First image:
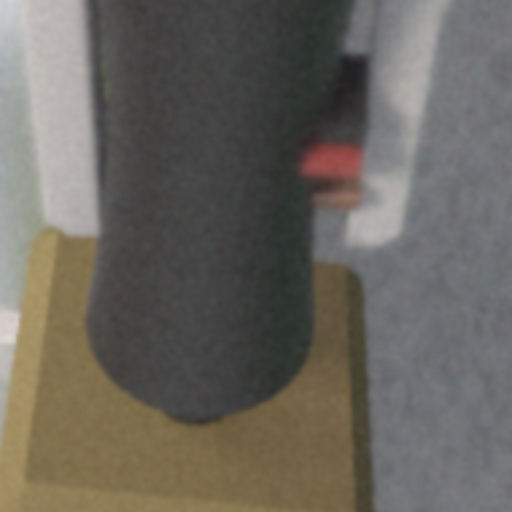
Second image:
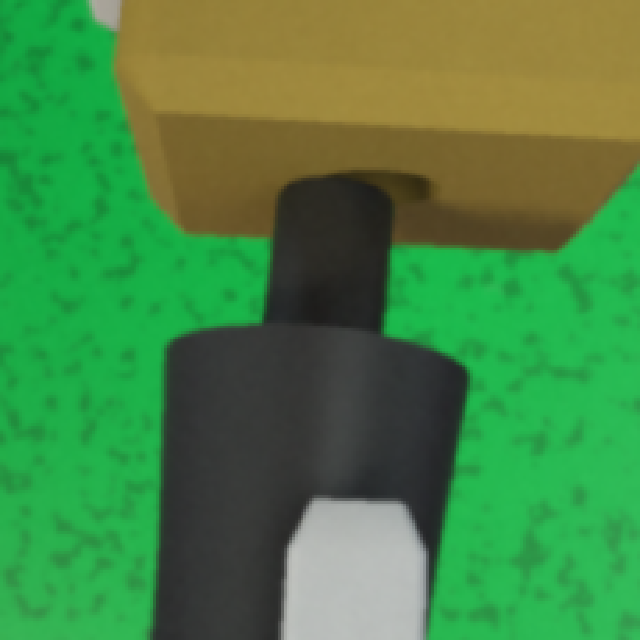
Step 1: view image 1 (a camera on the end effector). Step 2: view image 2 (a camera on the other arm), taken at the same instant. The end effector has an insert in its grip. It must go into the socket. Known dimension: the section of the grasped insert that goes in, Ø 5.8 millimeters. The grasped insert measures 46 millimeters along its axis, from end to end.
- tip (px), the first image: (194, 390)
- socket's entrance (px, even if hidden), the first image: (183, 369)
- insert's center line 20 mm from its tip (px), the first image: (210, 200)
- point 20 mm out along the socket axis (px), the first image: (232, 168)
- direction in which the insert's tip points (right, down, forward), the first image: [-0.07, 0.60, 0.80]
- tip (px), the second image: (337, 198)
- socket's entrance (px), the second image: (377, 187)
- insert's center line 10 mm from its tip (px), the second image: (315, 399)
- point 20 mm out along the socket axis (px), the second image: (359, 623)
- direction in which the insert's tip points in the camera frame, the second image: [0.07, -0.90, 0.43]
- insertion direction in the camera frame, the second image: [0.02, -0.94, 0.33]
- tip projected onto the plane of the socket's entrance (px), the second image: (337, 189)
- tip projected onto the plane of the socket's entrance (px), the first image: (193, 394)
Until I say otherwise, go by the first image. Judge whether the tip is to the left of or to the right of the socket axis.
right
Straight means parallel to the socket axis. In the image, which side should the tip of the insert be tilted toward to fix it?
Left
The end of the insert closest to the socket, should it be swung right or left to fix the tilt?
It should be swung left.
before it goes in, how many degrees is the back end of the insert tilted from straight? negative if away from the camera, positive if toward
+4°
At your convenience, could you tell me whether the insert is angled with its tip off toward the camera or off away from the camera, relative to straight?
Away
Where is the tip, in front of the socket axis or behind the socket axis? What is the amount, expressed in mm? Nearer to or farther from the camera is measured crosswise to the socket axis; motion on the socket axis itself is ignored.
1.8 mm in front
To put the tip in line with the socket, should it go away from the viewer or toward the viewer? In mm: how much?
1.8 mm away
